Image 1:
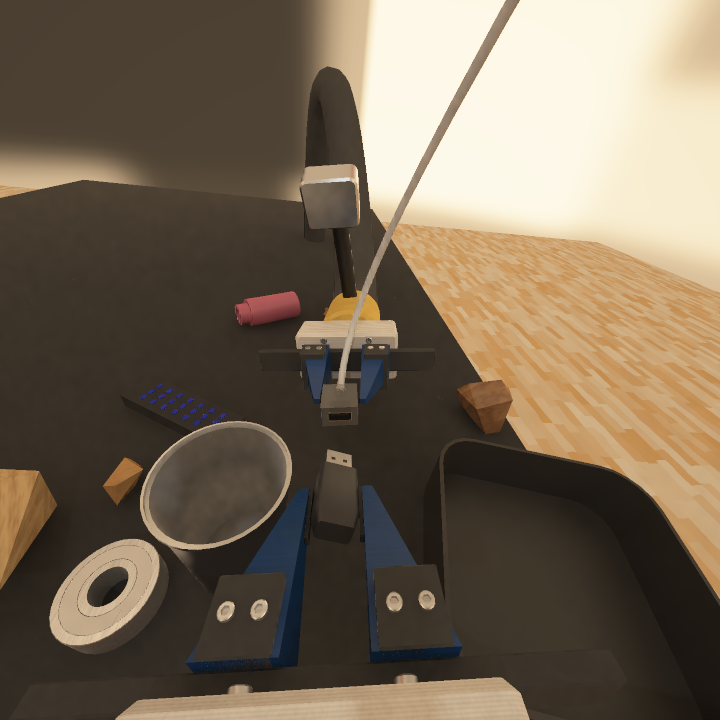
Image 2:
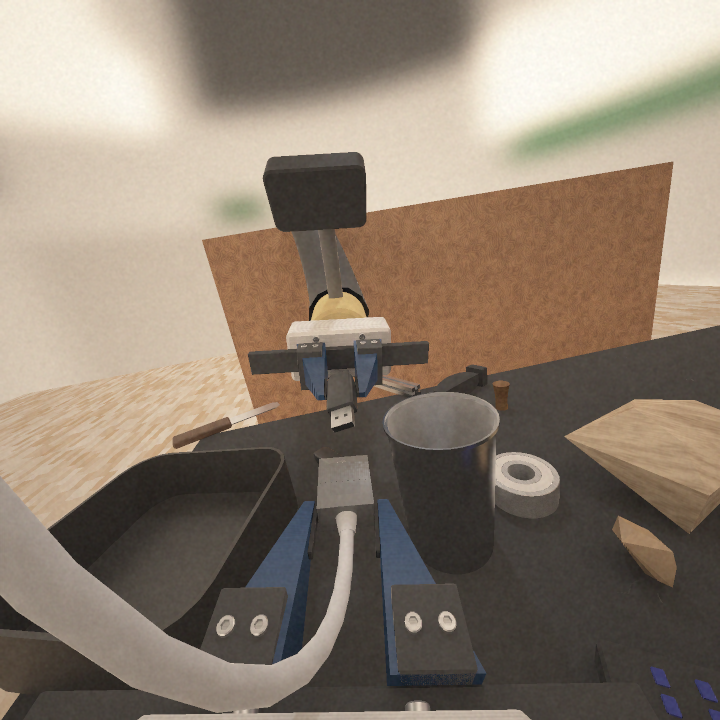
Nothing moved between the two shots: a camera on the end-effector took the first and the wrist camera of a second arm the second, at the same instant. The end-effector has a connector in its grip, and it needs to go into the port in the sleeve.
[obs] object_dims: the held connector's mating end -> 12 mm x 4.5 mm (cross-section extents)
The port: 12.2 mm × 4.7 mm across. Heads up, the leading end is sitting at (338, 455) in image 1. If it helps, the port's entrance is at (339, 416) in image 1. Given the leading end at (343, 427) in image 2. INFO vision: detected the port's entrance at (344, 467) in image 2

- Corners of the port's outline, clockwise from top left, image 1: (328, 413), (350, 412), (351, 419), (329, 420)
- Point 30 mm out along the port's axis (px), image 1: (338, 456)
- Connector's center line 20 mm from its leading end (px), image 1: (336, 486)
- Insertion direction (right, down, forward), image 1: [-0.04, -0.45, 0.89]
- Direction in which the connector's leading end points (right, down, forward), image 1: [-0.03, -0.32, 0.95]
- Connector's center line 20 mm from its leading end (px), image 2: (342, 400)
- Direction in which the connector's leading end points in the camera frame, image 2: [0.08, 0.58, -0.81]
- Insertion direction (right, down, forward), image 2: [0.08, 0.46, -0.88]
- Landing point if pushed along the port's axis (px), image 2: (345, 469)
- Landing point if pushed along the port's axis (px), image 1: (339, 418)
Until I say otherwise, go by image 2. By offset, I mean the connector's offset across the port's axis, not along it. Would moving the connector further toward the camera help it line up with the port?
Yes
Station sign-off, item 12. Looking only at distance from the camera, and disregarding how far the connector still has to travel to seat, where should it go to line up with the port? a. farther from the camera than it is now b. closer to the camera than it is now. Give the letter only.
b
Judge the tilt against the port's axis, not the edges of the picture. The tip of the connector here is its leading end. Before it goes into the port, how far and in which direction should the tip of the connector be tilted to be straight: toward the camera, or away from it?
8° toward the camera
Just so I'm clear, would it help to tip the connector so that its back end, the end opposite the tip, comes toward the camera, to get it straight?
No
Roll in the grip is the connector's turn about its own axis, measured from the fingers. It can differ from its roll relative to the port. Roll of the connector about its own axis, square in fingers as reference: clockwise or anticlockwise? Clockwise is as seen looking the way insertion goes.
Clockwise
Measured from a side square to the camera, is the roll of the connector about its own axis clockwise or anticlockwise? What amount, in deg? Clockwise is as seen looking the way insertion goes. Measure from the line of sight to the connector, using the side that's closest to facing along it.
Clockwise, 21 degrees
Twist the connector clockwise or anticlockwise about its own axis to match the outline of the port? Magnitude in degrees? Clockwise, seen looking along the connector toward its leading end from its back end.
Anticlockwise, 19 degrees
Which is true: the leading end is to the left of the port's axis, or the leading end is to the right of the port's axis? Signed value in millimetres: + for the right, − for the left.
0.4
